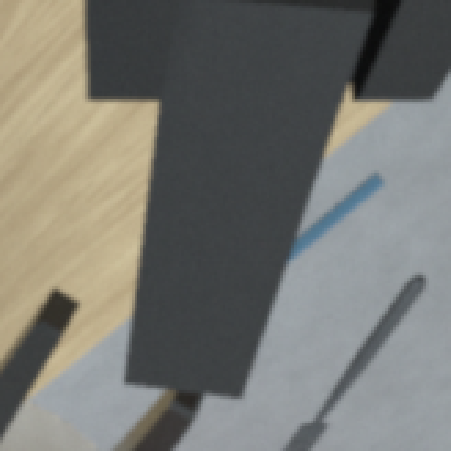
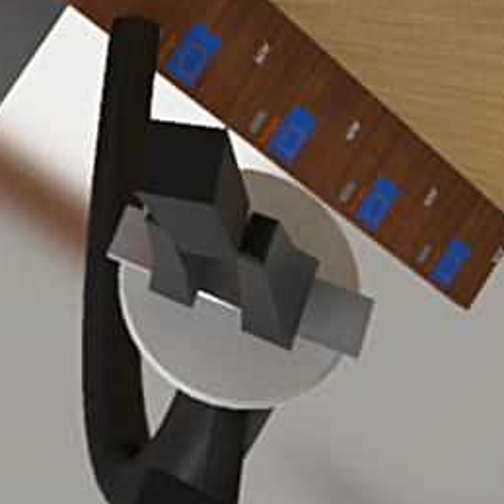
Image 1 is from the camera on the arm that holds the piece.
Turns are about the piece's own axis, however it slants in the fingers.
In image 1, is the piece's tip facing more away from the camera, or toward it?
Away
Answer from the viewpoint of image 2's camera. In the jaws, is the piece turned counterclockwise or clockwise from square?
Counterclockwise
